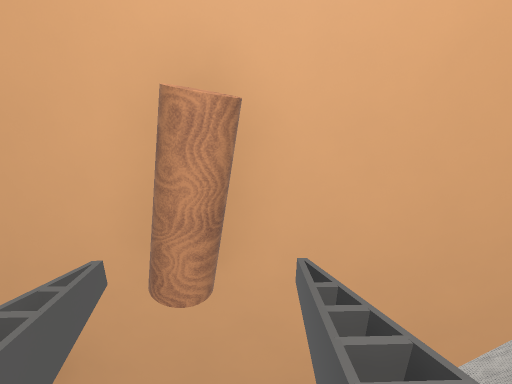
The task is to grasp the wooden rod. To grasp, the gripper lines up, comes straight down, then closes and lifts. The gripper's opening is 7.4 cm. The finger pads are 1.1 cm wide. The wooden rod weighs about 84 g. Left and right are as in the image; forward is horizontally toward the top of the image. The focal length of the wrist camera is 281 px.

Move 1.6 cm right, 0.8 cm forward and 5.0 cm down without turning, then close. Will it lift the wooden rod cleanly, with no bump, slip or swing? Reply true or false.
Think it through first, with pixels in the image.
Open fingertips: (175, 203) and (311, 202)
Their height above the table: 2.3 cm
Way in: a finger hits the wooden rod at (169, 224).
Answer: false

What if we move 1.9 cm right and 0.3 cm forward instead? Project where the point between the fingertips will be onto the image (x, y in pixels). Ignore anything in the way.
(249, 263)

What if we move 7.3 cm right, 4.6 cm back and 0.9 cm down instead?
(361, 336)
